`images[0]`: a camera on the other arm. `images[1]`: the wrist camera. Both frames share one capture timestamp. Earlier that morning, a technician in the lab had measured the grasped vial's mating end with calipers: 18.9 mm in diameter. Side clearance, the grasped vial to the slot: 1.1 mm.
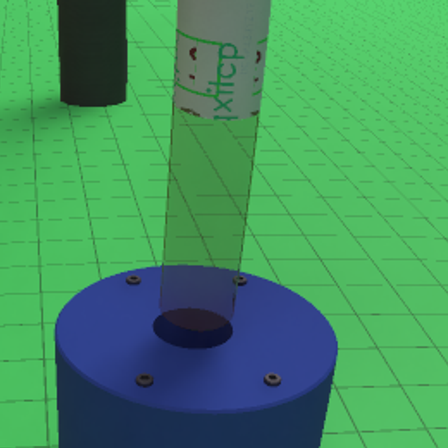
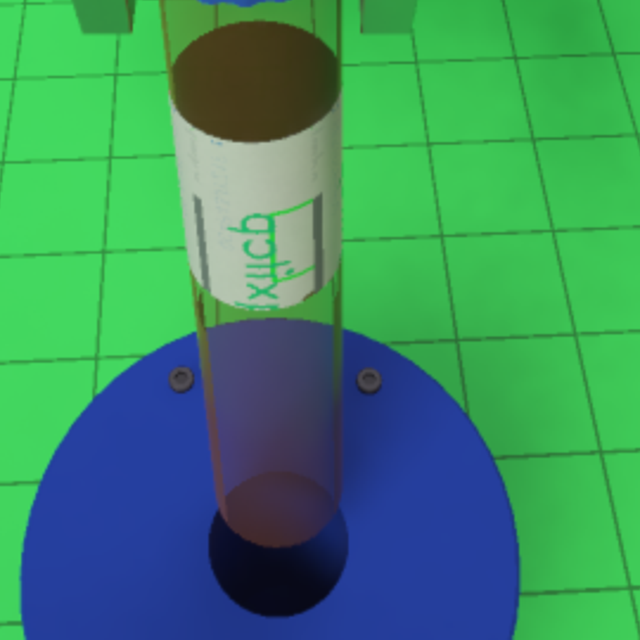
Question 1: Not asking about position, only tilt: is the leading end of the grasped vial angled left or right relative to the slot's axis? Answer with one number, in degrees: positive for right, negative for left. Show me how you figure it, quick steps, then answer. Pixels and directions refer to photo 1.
Leading end at [196, 310]
50 mm back along its center line: [214, 128]
If it were straight, that would be at [206, 119]
The difference has a component of 8.0 px right
At about 4.52 px/mm, that's 8.0 / 4.52 = 1.8 mm
Its back end leans asin(1.8 / 50) = 2° that way, so its leading end points left
So: -2
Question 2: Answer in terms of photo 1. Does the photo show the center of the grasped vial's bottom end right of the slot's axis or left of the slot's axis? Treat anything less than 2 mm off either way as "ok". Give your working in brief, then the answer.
Leading end at [196, 310], slot at [192, 327]
Gap along the axis ≈ 7.9 mm
Pushed straight in, it lands at [194, 337]
Its miss has a component of 2.3 px right
Scale that way ≈ 3.85 px/mm
Offset = 2.3 / 3.85 = 0.6 mm
So: ok
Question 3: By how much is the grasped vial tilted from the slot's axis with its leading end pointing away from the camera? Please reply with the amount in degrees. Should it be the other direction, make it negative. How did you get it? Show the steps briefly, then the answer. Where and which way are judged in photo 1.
Leading end at [196, 310]
50 mm back along its center line: [214, 128]
If it were straight, that would be at [206, 119]
The difference has a component of 7.6 px closer to the camera
At about 1.27 px/mm, that's 7.6 / 1.27 = 6.0 mm
Its back end leans asin(6.0 / 50) = 7° that way, so its leading end points farther from the camera
So: 7
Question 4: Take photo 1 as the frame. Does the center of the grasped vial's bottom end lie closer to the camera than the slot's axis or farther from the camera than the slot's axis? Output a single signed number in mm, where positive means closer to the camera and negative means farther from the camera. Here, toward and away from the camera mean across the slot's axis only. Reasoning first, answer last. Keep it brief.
Photo 1: leading end at [196, 310], slot at [192, 327]
Photo 2: leading end at [279, 487], slot at [278, 541]
Let g be the gap along the axis, d the offset away from photo 1's camera, and s the offset to the right in photo 1
s ≈ 0.6 mm
In photo 1 it looks 4.4 mm out along the axis: 0.86 g + 0.51 d = 4.4
In photo 2 it looks 7.2 mm out along the axis: 0.34 g - 0.92 d + 0.2 s = 7.2
Solving: g = 7.9 mm, d = -4.8 mm
So: 4.8
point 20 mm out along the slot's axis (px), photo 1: [197, 258]
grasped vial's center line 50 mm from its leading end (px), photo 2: [266, 276]
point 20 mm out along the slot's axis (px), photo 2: [276, 487]
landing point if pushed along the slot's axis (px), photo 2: [279, 508]
